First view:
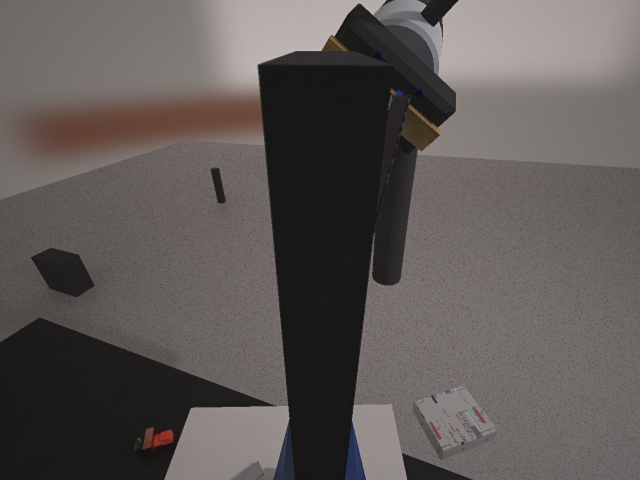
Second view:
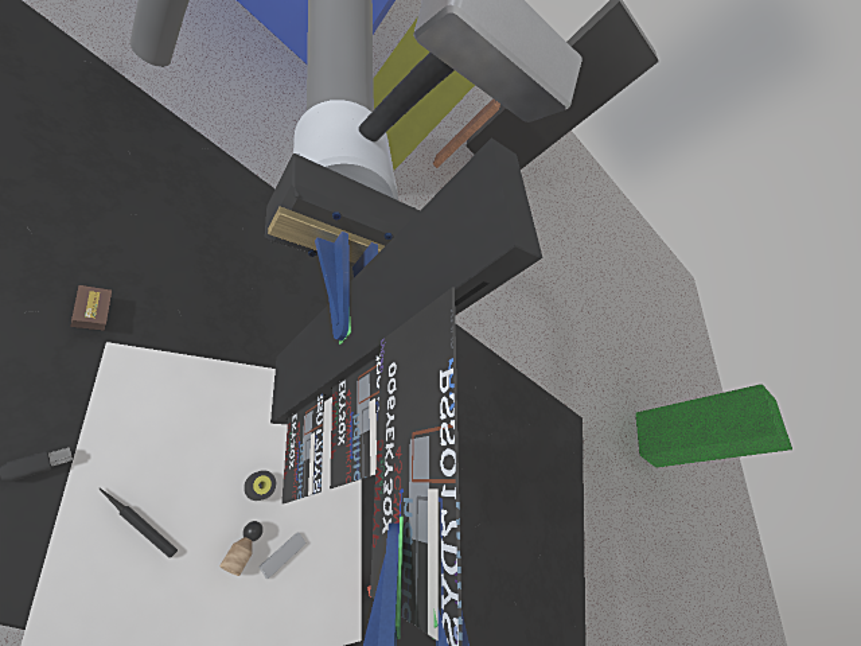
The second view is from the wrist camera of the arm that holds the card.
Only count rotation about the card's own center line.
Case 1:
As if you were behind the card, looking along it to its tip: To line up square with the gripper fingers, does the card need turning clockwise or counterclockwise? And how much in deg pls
counterclockwise, 26°

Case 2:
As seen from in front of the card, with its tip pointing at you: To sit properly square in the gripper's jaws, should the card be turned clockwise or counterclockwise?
clockwise

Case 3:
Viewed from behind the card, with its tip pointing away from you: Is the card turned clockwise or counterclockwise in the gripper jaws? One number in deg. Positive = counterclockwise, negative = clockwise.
-26

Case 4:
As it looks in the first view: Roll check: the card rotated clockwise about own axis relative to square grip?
no

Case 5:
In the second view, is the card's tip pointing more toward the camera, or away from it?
away
